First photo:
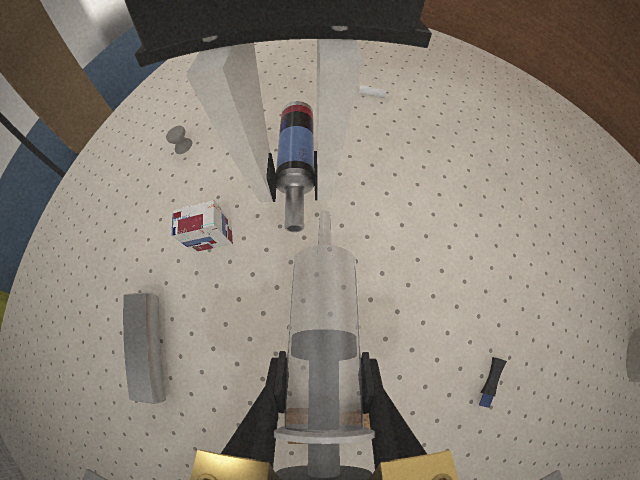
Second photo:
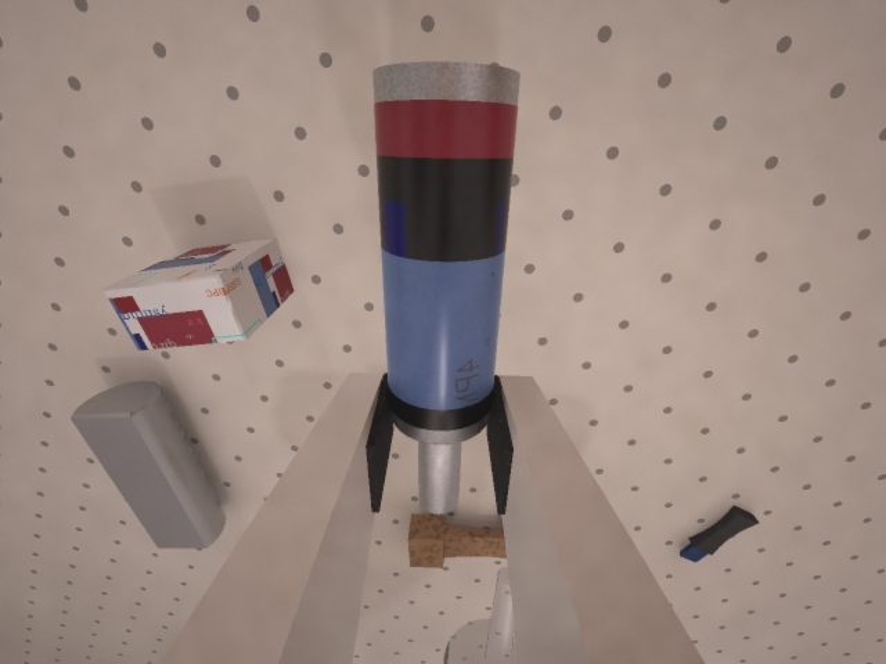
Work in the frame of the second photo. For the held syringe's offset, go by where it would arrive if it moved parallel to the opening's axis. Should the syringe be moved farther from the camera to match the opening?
Yes
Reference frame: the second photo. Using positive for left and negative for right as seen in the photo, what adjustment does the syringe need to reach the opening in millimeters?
+17 mm
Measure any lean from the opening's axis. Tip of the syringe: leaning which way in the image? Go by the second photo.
Right
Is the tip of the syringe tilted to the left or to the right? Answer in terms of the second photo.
The tip is tilted to the right.
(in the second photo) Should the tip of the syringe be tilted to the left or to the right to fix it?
The tip should be tilted to the left.
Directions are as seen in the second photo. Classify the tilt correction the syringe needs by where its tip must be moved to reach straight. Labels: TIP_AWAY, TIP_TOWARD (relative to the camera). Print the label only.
TIP_TOWARD
